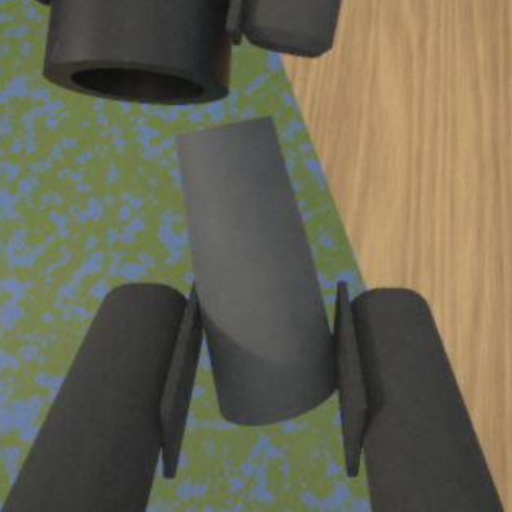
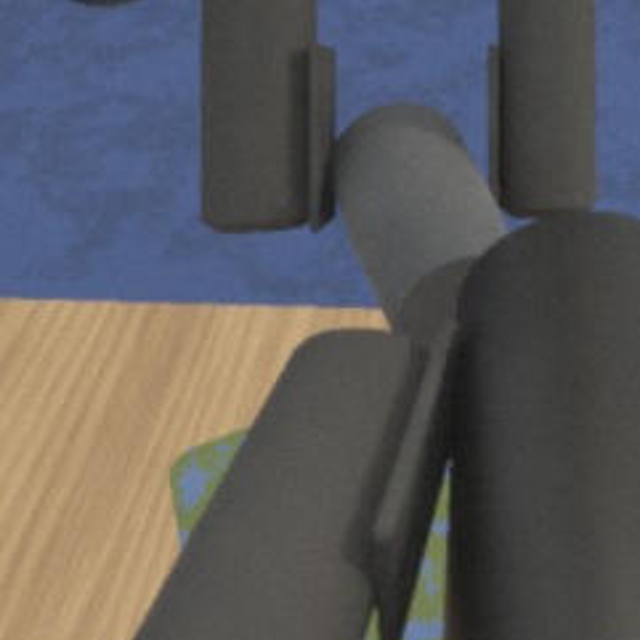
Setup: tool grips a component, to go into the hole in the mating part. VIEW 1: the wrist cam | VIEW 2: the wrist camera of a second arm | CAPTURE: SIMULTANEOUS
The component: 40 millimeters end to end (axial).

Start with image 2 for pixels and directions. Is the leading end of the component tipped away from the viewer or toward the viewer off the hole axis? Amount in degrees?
9 degrees toward
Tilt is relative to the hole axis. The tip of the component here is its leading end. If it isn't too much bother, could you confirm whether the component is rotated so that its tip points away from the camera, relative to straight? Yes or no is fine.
No
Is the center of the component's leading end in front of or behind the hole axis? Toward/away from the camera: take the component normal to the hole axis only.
behind
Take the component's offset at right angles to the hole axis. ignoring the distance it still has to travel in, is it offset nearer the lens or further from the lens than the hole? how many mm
further from the lens, 4 mm
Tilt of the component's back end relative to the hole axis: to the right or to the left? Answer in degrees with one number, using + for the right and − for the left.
-15
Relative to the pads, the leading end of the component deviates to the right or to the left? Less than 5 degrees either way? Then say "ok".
right
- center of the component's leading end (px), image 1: (224, 126)
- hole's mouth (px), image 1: (140, 86)
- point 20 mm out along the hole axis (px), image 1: (126, 233)
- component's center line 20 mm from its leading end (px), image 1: (252, 258)
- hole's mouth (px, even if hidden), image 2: (579, 304)
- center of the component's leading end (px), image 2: (466, 316)
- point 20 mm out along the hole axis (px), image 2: (565, 187)
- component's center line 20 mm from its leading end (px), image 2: (427, 227)
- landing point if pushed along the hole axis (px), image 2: (465, 346)
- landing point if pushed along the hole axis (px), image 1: (225, 97)
